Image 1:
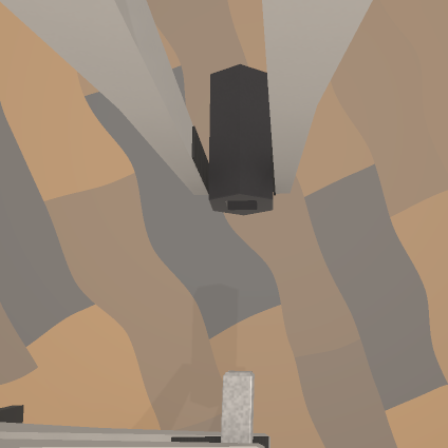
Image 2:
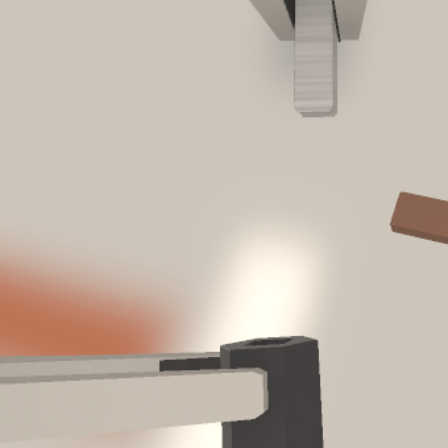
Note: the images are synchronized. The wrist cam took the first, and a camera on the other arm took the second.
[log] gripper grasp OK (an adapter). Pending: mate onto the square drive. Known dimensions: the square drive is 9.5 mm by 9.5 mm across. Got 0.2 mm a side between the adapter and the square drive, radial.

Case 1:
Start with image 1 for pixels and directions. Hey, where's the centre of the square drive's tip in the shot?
(239, 371)

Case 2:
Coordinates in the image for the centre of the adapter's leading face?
(241, 205)

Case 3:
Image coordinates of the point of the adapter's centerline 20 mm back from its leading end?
(241, 148)

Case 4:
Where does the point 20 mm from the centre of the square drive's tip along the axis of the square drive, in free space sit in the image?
(241, 310)

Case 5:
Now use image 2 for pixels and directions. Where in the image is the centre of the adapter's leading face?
(268, 342)

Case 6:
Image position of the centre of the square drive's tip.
(316, 114)

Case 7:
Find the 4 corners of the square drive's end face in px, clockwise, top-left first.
(297, 111), (329, 111), (334, 116), (303, 117)

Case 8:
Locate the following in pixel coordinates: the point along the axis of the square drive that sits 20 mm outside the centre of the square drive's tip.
(315, 196)

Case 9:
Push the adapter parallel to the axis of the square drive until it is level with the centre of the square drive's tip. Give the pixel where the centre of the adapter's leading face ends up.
(272, 115)

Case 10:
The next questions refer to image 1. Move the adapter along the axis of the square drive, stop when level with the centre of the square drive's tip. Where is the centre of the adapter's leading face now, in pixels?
(236, 374)

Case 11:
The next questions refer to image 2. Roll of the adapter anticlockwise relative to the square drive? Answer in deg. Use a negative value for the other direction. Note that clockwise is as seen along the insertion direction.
+2.3

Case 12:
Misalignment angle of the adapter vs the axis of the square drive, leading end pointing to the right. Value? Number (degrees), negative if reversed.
-3.1

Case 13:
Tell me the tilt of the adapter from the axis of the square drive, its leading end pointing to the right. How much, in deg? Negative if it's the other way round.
-3.1

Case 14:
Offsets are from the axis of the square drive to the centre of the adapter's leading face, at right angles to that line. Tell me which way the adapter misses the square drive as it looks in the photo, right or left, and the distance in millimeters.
Left, 10.7 millimeters

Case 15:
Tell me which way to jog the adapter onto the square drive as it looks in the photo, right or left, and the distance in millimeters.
Right, 10.7 millimeters

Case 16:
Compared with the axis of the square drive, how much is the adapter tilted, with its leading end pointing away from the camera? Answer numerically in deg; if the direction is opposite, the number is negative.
+2.8

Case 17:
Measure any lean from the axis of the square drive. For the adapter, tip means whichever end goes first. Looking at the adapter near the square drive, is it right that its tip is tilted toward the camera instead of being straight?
No

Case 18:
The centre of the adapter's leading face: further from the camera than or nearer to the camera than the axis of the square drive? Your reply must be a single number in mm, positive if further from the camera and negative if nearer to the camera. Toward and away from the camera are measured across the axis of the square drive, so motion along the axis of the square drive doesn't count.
+2.4

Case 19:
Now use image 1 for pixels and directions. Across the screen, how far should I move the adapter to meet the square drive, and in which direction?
0.8 mm to the right

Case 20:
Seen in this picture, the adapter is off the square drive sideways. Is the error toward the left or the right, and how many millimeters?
Toward the left, 0.8 mm

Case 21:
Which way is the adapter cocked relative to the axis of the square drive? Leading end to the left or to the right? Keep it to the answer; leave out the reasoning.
right
